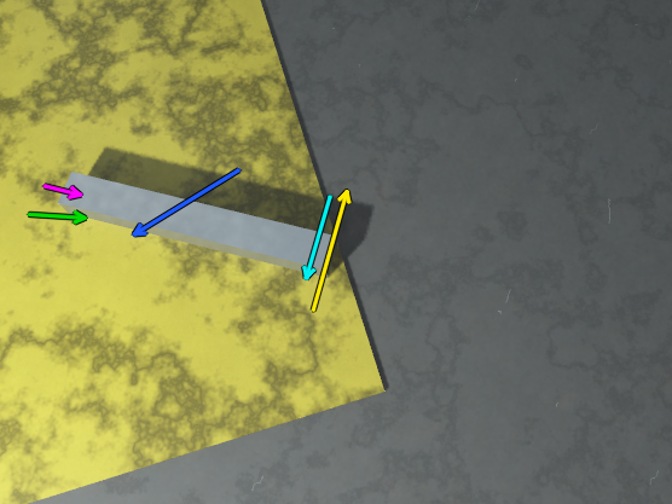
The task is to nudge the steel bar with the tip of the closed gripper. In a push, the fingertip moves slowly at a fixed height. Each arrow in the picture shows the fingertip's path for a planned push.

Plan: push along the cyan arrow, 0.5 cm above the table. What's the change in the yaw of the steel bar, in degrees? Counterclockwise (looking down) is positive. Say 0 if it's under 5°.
-20
